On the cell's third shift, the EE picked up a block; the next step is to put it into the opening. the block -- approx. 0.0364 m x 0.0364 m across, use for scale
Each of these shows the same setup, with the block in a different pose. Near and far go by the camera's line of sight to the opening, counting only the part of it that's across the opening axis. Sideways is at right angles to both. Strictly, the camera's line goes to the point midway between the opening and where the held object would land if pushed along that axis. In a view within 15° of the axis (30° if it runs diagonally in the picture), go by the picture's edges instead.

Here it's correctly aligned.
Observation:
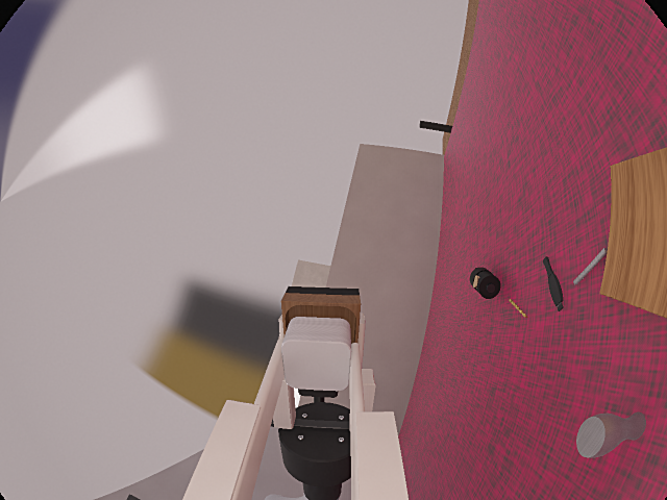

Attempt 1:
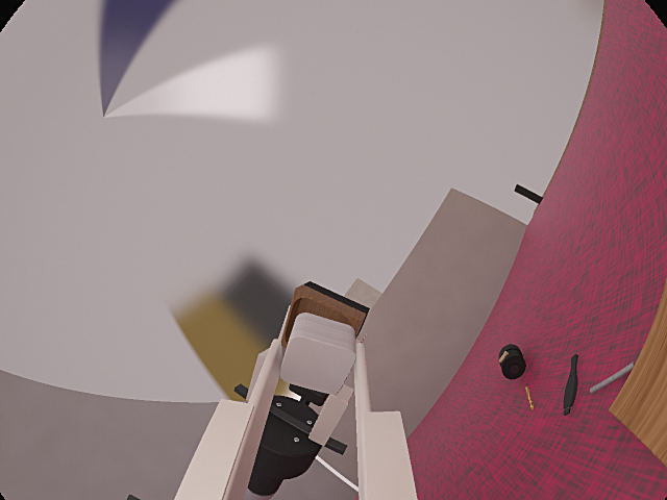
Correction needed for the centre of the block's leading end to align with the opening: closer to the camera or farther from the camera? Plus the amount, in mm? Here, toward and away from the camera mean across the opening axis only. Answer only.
6.4 mm farther

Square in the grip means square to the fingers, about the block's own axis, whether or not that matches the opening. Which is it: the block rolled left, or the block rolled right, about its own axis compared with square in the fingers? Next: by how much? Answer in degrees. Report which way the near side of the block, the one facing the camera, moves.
17° right

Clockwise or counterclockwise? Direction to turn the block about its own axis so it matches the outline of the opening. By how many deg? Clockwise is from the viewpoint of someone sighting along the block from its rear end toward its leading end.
1° counterclockwise
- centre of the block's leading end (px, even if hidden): x=319, y=342
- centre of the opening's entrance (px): x=316, y=334
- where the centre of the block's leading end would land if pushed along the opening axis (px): x=327, y=334

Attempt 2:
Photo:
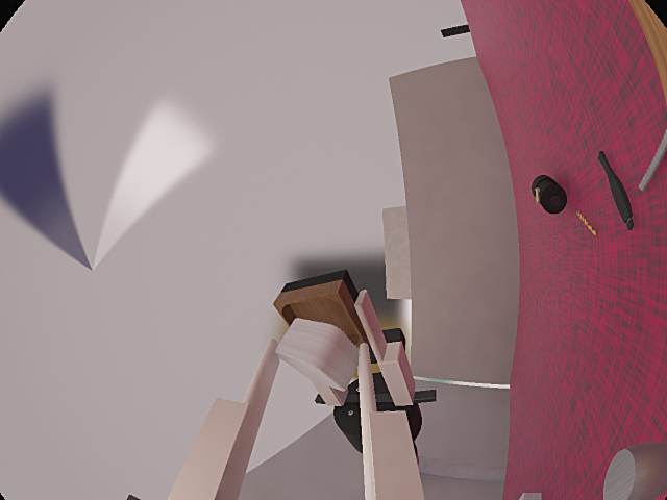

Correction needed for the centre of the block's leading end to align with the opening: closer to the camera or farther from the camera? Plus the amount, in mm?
7.8 mm farther

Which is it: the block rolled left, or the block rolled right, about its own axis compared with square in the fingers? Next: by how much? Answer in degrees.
33° left

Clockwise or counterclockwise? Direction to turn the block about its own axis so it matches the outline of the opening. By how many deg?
1° clockwise
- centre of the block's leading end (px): x=328, y=337
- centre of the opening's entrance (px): x=319, y=326
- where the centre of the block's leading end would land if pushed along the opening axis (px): x=334, y=323

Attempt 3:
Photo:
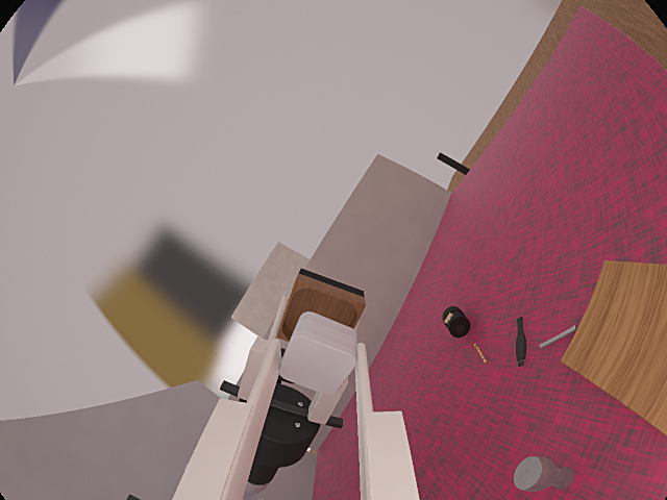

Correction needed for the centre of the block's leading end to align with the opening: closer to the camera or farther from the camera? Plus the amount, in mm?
2.0 mm closer

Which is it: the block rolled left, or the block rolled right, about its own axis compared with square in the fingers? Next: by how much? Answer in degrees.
22° right

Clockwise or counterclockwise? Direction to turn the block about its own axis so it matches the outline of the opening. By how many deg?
2° counterclockwise
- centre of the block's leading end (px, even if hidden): x=321, y=341
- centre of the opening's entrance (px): x=318, y=323
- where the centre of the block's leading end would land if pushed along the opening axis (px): x=323, y=326

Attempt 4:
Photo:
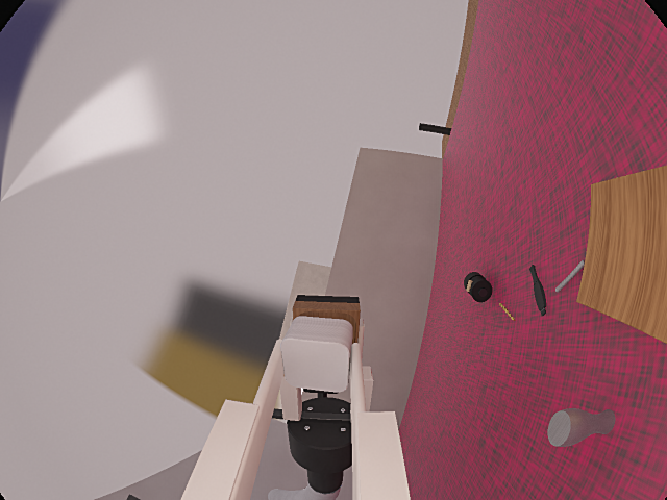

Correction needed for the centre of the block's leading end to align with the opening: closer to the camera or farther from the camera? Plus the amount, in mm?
16.8 mm farther

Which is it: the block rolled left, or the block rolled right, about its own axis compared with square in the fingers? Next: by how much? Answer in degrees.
1° left

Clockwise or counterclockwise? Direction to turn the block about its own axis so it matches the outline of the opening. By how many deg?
1° clockwise
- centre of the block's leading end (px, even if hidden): x=322, y=342
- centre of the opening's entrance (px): x=325, y=337
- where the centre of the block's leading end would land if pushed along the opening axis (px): x=325, y=318

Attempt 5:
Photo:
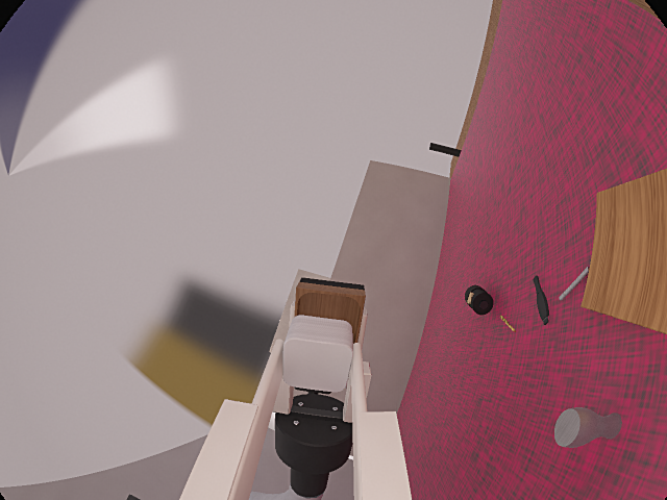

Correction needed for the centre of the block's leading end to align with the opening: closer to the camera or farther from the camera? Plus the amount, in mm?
1.0 mm farther

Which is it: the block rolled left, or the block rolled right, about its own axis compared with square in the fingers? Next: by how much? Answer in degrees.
6° right

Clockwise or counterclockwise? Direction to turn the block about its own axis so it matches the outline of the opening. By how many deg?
1° counterclockwise
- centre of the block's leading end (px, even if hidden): x=319, y=342
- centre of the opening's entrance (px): x=327, y=322
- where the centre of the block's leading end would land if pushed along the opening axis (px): x=323, y=321

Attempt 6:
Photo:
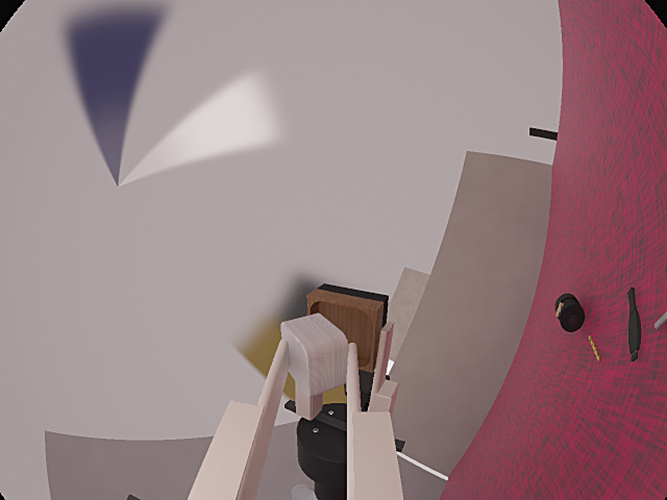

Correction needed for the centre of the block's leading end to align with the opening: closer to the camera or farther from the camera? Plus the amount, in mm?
1.8 mm farther

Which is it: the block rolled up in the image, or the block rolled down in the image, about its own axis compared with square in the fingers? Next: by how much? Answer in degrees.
2° up

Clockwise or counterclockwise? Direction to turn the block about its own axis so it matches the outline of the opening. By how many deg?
0°
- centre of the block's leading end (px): x=331, y=348
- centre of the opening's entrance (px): x=339, y=335
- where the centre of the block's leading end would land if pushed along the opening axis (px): x=342, y=335

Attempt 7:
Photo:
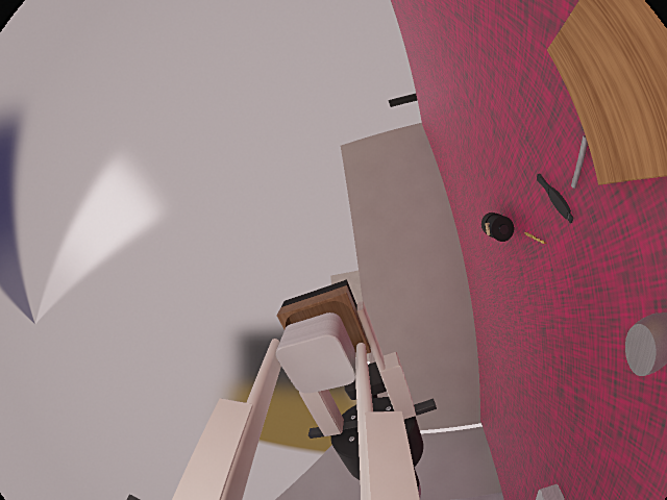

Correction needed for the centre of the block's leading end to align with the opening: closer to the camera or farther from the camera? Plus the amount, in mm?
1.4 mm farther

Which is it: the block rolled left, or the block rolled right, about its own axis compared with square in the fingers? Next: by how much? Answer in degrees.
23° left

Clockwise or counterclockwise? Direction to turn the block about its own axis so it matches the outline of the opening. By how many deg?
0°
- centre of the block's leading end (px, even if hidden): x=320, y=342
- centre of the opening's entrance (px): x=324, y=335
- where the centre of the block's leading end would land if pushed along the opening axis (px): x=321, y=333
